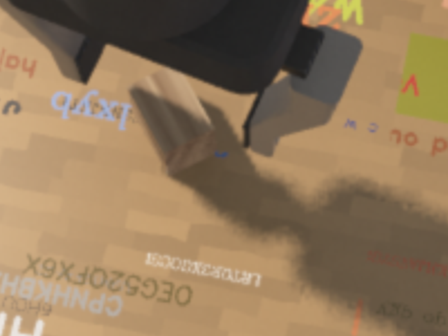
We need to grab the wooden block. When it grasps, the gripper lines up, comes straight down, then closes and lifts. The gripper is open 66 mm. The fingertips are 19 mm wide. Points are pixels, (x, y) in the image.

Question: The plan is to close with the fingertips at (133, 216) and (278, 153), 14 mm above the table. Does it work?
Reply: No
